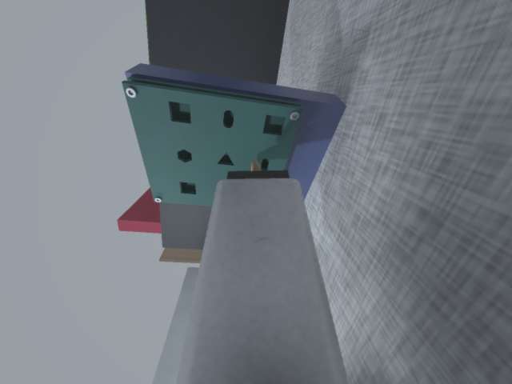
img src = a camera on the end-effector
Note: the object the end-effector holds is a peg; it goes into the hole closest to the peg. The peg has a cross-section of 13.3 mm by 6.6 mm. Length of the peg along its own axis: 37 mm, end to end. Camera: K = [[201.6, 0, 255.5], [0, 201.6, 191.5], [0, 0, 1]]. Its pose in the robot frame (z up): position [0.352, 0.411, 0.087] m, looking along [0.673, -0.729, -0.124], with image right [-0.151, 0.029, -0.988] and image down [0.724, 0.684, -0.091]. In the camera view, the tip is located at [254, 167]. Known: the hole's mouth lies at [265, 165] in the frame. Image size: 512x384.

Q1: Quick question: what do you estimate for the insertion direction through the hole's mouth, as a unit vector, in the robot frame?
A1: [0.00, -1.00, 0.00]

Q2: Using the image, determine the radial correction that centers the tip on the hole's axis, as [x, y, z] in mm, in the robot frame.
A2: [1.8, 0.0, -10.1]
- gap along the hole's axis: 7.8 mm

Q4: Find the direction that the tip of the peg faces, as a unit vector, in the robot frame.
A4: [0.02, -1.00, 0.09]

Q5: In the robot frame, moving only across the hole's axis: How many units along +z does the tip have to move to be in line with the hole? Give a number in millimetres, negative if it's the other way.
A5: -10.1

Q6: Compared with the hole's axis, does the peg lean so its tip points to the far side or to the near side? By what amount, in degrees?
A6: Hard to tell from this view: somewhere between 18 degrees to the near side and 10 degrees to the far side. A closer look or another angle would help.

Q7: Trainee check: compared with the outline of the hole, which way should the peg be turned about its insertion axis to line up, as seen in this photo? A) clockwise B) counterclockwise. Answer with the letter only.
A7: A
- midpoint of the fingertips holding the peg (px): [258, 183]
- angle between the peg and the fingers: 7 degrees

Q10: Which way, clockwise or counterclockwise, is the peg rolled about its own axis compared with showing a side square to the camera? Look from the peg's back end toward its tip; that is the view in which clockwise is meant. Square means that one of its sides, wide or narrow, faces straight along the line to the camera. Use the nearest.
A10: clockwise
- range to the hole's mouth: 18.8 cm

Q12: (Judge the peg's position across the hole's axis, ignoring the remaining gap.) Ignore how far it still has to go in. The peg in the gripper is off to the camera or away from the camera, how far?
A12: To the camera, 4.1 mm.

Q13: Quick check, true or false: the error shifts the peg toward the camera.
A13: True

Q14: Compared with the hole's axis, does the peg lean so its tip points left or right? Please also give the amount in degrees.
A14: Unclear from this view: probably between 18 degrees left and 10 degrees right. I'd look again from closer, or from another side.
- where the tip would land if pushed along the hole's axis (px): [254, 162]
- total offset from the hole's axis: 10.3 mm
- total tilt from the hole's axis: 5 degrees
